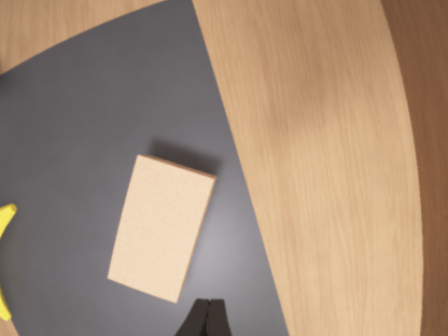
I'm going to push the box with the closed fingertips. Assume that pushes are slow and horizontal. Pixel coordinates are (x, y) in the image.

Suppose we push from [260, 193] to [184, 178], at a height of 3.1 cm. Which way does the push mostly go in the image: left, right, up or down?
left

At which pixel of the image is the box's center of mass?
[161, 227]

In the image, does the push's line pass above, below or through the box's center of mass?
Above it

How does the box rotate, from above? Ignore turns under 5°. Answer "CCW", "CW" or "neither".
CCW
